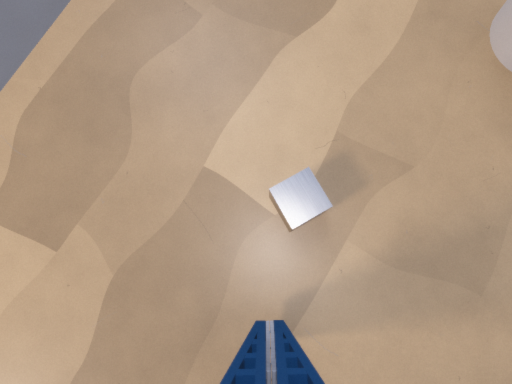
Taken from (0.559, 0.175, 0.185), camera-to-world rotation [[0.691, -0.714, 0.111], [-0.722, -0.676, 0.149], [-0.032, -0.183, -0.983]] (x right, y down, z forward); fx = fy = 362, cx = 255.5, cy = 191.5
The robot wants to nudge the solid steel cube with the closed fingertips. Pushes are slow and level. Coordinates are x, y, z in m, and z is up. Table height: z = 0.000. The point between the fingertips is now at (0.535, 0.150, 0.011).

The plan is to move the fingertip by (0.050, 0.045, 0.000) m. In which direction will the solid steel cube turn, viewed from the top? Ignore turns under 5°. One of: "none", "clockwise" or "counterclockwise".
clockwise
